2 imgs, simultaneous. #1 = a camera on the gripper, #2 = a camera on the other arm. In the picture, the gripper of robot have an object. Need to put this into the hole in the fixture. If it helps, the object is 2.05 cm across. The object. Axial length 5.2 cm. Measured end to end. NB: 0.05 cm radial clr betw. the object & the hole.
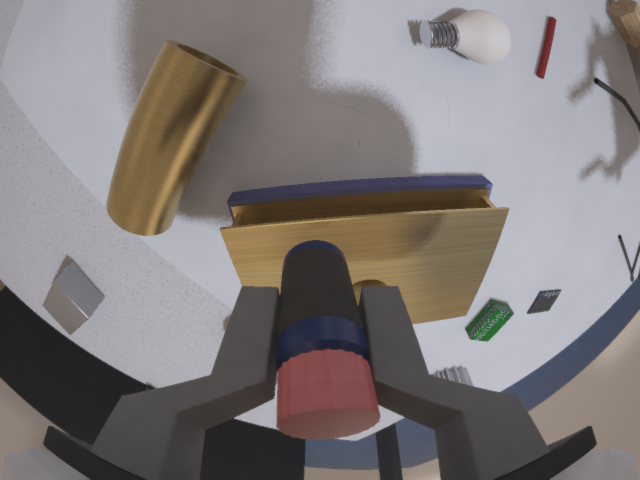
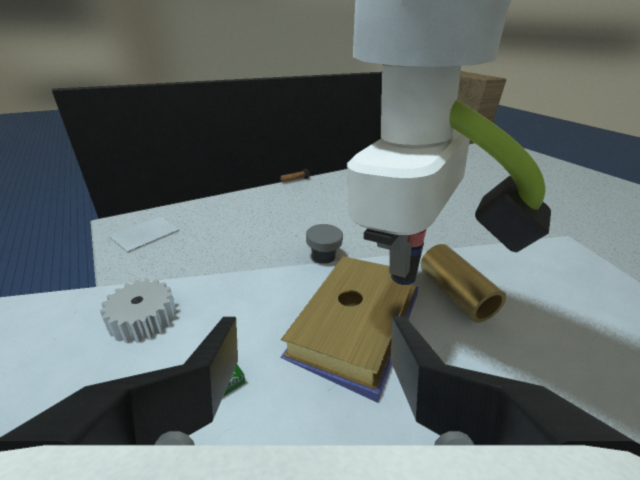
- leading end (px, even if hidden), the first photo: (314,263)
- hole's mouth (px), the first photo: (367,294)
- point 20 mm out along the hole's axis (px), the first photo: (372,330)
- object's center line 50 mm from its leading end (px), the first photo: (327,415)
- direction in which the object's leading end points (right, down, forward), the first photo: [-0.07, -0.51, 0.86]
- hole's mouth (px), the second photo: (350,298)
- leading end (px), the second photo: (402,278)
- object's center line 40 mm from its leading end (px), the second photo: (410,239)
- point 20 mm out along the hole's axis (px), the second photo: (349,279)
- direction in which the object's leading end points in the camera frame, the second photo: [0.01, 0.80, 0.60]
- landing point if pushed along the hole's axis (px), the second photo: (401,294)
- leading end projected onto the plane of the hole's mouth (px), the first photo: (315,232)
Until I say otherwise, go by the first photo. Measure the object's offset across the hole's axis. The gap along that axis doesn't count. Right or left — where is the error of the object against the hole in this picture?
Left
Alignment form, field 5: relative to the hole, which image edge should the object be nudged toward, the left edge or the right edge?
Right edge
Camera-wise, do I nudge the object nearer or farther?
farther
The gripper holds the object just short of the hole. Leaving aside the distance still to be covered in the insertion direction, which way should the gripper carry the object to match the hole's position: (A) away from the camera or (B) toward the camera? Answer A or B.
A
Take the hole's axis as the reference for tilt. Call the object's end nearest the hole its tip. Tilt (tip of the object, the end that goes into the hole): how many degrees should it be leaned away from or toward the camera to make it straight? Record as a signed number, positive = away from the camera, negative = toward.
-6°
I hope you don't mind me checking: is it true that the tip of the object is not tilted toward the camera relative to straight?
Yes
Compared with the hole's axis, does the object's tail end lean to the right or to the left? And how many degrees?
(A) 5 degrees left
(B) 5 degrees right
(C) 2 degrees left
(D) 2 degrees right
B
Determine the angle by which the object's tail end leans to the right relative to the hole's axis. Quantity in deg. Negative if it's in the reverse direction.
5
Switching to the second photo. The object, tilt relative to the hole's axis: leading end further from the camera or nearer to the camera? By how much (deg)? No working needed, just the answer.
further, 6 degrees
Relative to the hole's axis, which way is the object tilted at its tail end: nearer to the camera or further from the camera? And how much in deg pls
nearer, 6 degrees
